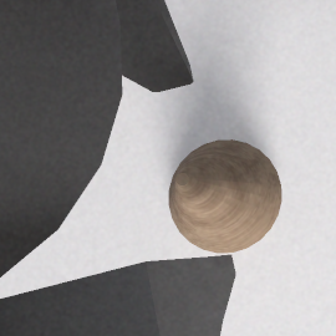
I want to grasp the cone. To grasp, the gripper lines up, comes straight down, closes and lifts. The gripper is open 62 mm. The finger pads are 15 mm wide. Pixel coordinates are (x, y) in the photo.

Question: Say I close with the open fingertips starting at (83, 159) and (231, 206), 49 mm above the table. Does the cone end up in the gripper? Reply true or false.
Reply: true
